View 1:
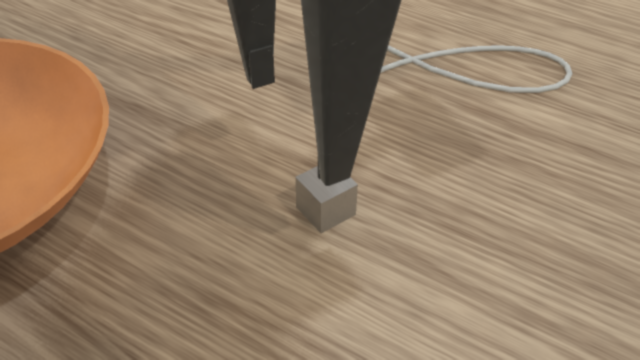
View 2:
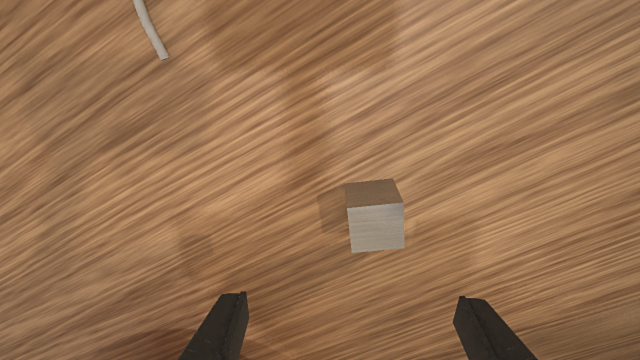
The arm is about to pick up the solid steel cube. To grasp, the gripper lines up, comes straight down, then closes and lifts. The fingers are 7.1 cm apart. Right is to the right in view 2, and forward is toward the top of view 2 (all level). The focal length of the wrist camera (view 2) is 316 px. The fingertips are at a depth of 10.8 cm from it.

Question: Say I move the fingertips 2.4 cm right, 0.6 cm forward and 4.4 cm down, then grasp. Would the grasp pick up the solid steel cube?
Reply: Yes

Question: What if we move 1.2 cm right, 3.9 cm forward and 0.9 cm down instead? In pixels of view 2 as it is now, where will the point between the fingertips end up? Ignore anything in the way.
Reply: [393, 193]

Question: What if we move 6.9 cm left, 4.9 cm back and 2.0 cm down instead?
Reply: [197, 345]

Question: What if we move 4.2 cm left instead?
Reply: [230, 304]

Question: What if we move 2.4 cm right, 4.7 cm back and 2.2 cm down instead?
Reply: [394, 342]

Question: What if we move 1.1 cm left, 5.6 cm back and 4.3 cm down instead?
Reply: [321, 318]

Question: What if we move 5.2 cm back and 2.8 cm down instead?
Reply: [342, 339]

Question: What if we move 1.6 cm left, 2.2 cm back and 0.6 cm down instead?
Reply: [306, 335]
